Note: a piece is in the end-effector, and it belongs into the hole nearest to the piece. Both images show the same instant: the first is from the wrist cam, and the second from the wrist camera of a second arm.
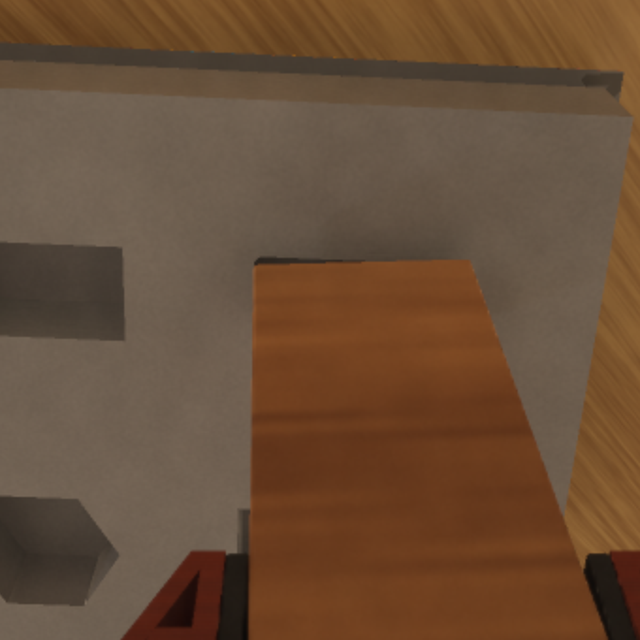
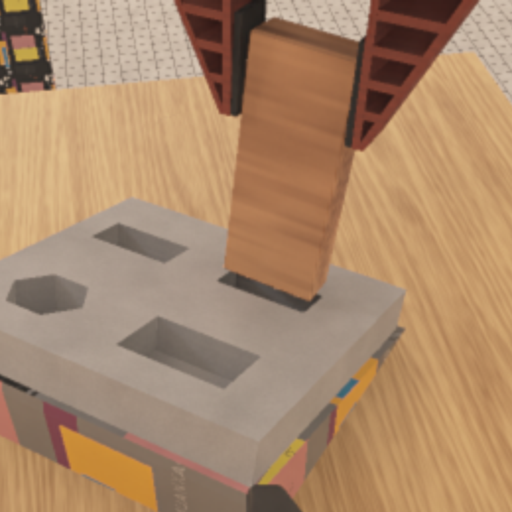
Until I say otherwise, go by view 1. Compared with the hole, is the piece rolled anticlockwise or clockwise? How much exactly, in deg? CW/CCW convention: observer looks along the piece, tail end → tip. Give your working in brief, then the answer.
Across its tip, its midline runs from (259, 301) to (461, 296)
Matched to the hole, that would run from (259, 297) to (461, 300)
So it's rolled about 3° anticlockwise
Answer: 3° anticlockwise

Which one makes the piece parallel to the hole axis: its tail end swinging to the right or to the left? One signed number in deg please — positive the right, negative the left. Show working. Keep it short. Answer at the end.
Tip at (361, 299)
50 mm back along its center line: (403, 556)
If it were straight, that would be at (380, 518)
The difference has a component of 20.2 px to the right
At about 9.19 px/mm, that's 20.2 / 9.19 = 2.2 mm
Its tail end leans asin(2.2 / 50) = 3° that way, so its tip points to the left
Answer: -3

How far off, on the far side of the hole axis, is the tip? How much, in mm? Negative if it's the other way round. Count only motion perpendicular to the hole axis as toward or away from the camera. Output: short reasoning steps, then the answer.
View 1: tip at (361, 299), hole at (360, 305)
View 2: tip at (274, 276), hole at (269, 288)
Let g be the gap along the axis, d the offset away from view 1's camera, and s the offset to the right in view 1
s ≈ 0.3 mm
In view 1 it looks -0.9 mm out along the axis: 0.48 g + 0.88 d = -0.9
In view 2 it looks 4.4 mm out along the axis: 0.9 g - 0.43 d - 0.12 s = 4.4
Solving: g = 3.5 mm, d = -2.9 mm
Answer: -2.9

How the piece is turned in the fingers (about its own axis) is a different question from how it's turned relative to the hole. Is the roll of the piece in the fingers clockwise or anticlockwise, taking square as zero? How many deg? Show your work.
Across its tip, its midline runs from (259, 301) to (461, 296)
Square in the fingers, that would run from (259, 302) to (461, 296)
So it's rolled about 0°
Answer: 0°

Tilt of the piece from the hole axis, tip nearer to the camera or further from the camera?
nearer

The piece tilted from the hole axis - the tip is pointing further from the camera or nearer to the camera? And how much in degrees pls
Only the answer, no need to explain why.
7° nearer

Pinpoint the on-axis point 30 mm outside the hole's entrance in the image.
(368, 414)

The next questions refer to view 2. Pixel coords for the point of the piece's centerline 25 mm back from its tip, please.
(285, 210)

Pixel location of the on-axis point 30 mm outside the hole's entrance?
(282, 204)

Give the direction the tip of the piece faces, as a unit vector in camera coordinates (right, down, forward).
[-0.10, 0.68, 0.72]

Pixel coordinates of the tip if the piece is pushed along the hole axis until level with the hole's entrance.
(273, 285)

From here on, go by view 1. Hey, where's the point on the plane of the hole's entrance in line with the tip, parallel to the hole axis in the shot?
(360, 288)

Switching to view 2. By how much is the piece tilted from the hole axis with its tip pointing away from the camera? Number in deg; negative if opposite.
+7

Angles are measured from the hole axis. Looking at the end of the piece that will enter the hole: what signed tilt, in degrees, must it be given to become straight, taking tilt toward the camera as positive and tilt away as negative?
7°

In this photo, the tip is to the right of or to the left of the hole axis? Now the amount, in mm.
1.1 mm right

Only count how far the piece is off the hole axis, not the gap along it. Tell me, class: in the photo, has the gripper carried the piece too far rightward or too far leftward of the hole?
It has carried it too far rightward.
